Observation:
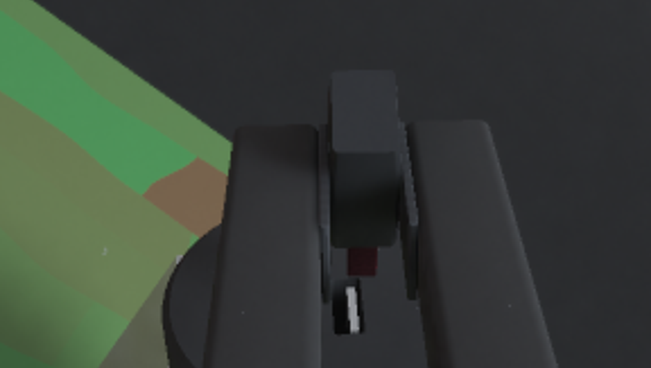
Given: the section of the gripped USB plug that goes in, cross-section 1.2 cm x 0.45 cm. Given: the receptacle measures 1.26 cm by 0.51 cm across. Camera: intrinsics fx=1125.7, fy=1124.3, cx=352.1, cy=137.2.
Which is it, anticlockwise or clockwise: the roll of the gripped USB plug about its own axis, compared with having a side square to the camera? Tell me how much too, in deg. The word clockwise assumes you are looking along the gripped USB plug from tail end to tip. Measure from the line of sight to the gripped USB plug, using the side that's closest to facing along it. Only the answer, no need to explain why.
anticlockwise, 3.4°
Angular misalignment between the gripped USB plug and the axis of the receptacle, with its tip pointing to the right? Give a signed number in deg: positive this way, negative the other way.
-0.7
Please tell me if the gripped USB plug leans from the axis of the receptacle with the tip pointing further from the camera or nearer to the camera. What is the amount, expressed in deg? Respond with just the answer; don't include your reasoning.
further, 19.6°
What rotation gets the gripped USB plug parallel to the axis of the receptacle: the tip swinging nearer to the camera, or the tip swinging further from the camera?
nearer
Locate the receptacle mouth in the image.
[347, 305]
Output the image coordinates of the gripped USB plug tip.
[360, 242]
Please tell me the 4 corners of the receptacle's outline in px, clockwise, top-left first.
[330, 279], [359, 277], [365, 333], [334, 335]
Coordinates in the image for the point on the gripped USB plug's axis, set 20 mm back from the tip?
[362, 178]
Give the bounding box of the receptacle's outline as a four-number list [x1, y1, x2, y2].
[330, 277, 365, 335]
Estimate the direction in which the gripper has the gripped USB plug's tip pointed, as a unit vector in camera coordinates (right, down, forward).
[-0.01, 0.53, 0.85]
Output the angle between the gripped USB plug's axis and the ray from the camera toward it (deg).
26.9°
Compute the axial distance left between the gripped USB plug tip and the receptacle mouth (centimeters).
1.42 cm
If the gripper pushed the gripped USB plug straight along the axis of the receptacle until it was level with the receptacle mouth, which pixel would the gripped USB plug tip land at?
[360, 305]
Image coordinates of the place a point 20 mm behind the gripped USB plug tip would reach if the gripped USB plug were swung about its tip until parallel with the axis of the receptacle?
[360, 143]
